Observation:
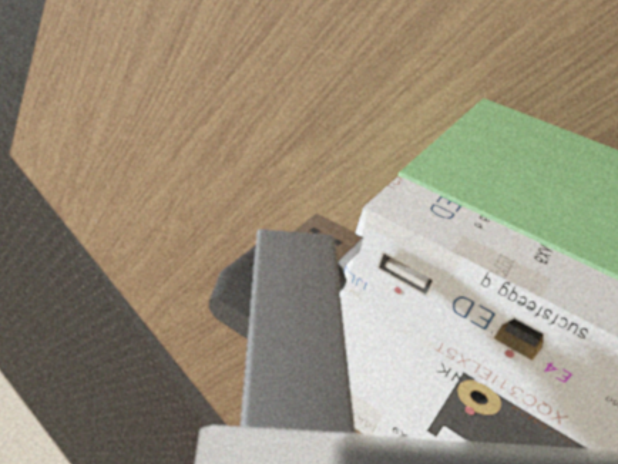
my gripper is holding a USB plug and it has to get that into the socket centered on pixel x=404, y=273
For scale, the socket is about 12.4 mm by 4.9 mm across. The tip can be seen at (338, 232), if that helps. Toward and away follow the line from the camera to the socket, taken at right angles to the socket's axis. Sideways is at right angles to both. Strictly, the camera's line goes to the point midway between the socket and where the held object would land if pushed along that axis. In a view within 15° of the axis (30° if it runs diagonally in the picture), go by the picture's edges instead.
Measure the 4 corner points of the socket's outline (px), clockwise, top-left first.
(383, 252), (433, 279), (426, 295), (377, 267)
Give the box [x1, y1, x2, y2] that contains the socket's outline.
[377, 252, 433, 295]
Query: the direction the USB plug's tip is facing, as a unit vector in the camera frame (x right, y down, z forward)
[0.57, -0.46, 0.68]
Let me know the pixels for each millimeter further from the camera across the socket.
3.4
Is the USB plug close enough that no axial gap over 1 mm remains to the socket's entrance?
no
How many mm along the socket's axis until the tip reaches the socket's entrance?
7.8 mm
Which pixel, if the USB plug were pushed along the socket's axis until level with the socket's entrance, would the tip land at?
(355, 216)
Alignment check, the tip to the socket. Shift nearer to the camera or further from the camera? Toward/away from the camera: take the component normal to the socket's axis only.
further
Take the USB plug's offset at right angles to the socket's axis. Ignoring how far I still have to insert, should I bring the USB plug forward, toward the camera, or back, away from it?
I should bring it back.
